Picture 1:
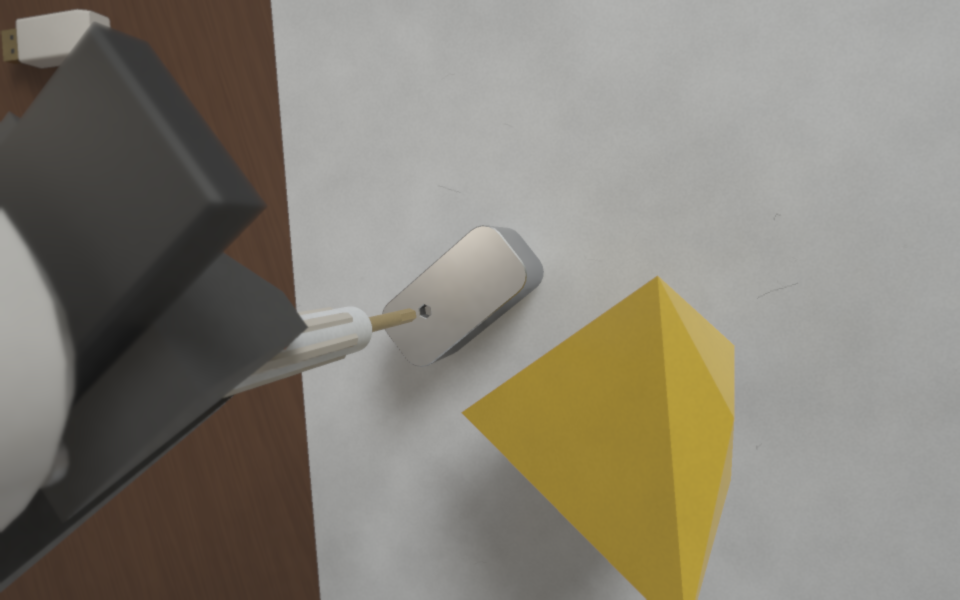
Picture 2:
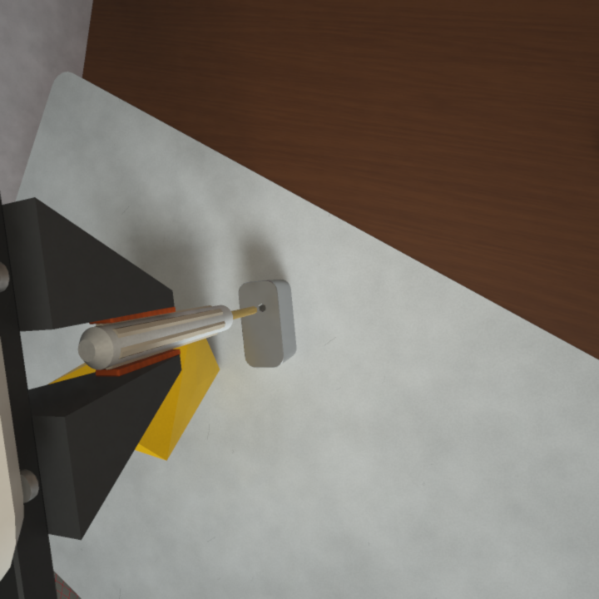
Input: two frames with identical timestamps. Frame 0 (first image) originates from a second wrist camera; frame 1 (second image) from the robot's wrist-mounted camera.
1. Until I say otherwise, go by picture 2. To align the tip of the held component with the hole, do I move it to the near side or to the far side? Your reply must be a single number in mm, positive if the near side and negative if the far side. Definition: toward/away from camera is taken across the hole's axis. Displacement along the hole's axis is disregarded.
0.0

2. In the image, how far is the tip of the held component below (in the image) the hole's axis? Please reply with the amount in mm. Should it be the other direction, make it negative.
0.0

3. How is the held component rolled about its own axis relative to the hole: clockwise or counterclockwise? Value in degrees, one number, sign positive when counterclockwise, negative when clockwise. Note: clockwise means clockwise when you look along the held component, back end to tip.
0

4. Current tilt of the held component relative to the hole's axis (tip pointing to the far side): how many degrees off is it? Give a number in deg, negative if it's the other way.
0
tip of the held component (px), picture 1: (411, 314)
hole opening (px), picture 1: (424, 311)
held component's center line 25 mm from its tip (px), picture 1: (368, 325)
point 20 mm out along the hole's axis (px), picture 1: (395, 318)
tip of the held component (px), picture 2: (254, 309)
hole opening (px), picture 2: (262, 307)
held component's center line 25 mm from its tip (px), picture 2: (230, 315)
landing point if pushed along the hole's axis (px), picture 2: (262, 307)
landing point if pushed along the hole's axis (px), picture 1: (425, 311)
